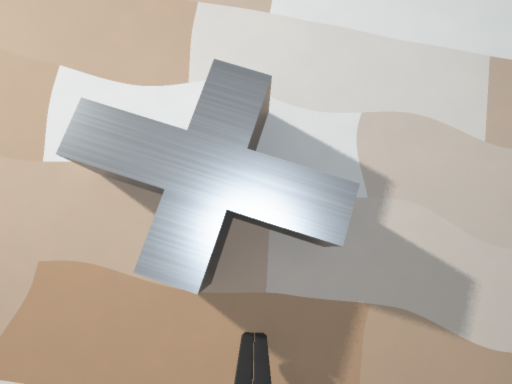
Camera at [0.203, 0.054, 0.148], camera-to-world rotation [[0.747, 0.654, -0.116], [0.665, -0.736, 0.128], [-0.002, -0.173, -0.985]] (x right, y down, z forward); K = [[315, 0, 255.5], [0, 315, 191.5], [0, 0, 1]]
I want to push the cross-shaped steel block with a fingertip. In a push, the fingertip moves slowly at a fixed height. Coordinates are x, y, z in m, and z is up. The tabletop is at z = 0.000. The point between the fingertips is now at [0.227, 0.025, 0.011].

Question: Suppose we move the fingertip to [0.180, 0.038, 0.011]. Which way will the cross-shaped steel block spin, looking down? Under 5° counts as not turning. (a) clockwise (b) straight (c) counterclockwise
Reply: a
